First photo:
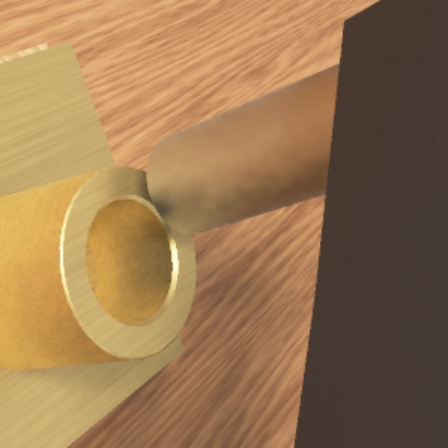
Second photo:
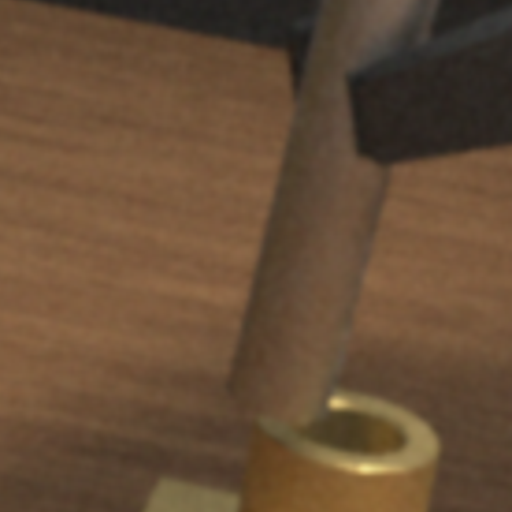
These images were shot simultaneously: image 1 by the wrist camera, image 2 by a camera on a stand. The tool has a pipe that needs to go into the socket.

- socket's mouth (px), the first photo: [133, 258]
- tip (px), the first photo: [185, 183]
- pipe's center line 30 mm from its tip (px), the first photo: [290, 145]
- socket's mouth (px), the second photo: [347, 427]
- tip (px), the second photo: [278, 395]
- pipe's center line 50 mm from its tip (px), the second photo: [337, 163]
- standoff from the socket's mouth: 7.1 mm
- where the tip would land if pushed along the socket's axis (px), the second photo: [271, 429]
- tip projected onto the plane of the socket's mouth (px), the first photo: [161, 189]
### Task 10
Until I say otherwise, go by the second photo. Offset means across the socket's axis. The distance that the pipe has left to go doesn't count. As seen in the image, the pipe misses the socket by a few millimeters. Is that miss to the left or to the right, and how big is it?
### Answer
To the left, 14.8 mm
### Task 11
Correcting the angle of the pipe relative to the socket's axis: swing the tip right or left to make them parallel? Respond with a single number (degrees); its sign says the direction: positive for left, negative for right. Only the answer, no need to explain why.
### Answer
-3
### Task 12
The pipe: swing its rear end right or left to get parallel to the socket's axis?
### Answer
left
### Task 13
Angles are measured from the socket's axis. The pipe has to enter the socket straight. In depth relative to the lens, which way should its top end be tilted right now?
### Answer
Away from the lens
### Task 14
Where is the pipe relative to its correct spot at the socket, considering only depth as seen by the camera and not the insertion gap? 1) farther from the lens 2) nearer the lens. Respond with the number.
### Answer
2
